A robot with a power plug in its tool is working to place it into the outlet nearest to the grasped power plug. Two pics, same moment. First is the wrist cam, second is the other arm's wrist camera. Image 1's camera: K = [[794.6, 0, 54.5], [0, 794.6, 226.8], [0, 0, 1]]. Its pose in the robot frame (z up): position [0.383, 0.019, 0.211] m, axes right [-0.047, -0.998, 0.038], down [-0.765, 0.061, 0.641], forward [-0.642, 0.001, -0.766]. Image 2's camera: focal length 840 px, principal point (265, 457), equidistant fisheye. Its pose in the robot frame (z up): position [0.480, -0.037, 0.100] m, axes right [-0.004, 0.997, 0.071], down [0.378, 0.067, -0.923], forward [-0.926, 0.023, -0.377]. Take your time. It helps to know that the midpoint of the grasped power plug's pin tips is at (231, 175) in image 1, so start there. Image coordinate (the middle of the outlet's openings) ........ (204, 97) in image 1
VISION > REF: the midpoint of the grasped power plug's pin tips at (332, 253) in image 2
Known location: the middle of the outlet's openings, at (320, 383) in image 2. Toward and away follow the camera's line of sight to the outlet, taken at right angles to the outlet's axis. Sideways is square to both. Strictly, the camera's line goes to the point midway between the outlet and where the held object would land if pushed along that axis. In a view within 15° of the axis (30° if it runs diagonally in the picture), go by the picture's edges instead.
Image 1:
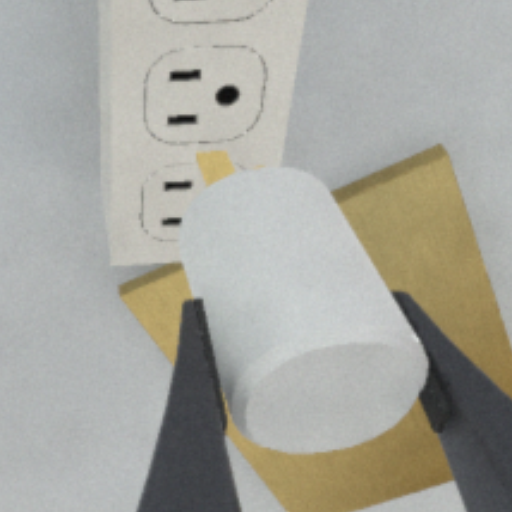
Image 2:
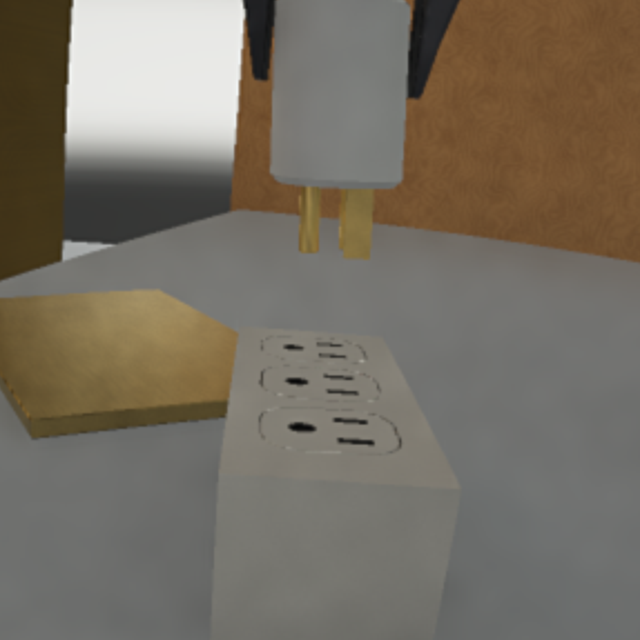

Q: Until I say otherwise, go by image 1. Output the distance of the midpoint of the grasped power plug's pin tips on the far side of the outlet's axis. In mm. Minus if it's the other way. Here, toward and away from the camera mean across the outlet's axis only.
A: 0.1

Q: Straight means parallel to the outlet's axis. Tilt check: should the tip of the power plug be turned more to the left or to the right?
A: right

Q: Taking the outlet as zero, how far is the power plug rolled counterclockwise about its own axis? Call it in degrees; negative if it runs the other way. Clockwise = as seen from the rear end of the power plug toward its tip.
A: 0
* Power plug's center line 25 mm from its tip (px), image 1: (264, 249)
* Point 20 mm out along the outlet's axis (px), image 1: (219, 141)
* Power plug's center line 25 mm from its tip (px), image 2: (337, 150)
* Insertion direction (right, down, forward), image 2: [-0.07, 0.92, 0.38]
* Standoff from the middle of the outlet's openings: 33.1 mm
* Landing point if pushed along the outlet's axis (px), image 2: (320, 382)
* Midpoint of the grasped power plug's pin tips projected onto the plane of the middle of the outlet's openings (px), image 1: (203, 97)
